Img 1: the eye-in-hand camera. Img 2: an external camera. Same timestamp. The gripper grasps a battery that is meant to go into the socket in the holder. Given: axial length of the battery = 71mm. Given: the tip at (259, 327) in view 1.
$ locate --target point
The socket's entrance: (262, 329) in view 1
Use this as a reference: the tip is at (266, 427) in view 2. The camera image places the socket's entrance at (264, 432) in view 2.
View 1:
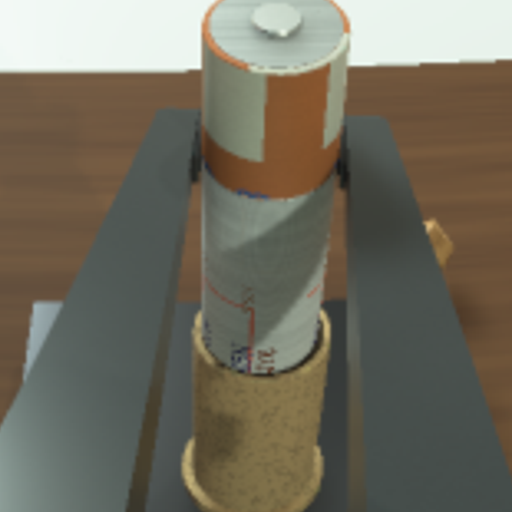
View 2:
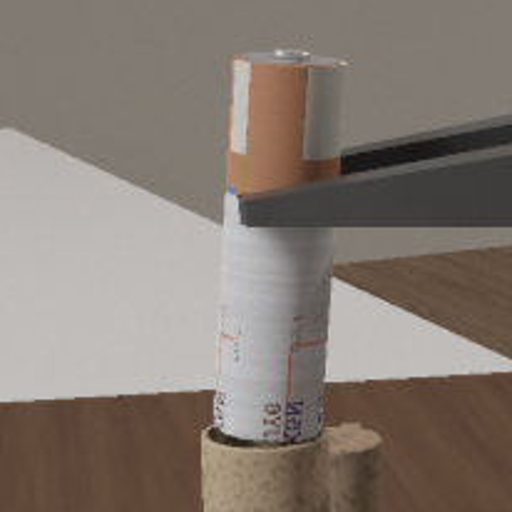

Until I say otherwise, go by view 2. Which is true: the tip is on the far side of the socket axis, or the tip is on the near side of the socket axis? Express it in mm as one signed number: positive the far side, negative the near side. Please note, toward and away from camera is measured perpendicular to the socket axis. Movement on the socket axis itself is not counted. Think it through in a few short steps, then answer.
View 2: tip at (266, 427), socket at (264, 432)
View 1: tip at (259, 327), socket at (262, 329)
Let g be the gap along the axis, d the offset away from view 2's camera, and s the offset to the right in view 2
s ≈ 0.5 mm
In view 2 it looks 0.8 mm out along the axis: 0.96 g + 0.27 d = 0.8
In view 1 it looks -0.6 mm across the axis (right is positive): 1.0 d = -0.6
Solving: g = 1.0 mm, d = -0.6 mm
=> -0.6
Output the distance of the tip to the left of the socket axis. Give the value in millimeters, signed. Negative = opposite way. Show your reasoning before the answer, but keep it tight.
Tip at (266, 427), socket at (264, 432)
Gap along the axis ≈ 1.0 mm
Pushed straight in, it lands at (267, 432)
Its miss has a component of 2.4 px right
Scale that way ≈ 5.16 px/mm
Offset = 2.4 / 5.16 = 0.5 mm
=> -0.5
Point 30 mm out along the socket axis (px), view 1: (270, 209)
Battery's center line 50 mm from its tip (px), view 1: (271, 128)
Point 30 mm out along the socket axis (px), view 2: (260, 279)
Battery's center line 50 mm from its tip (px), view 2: (283, 168)
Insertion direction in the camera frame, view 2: [0.03, 0.95, 0.31]
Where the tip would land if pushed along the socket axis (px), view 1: (259, 331)
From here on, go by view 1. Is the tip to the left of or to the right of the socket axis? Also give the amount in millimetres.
Left, 0.6 mm
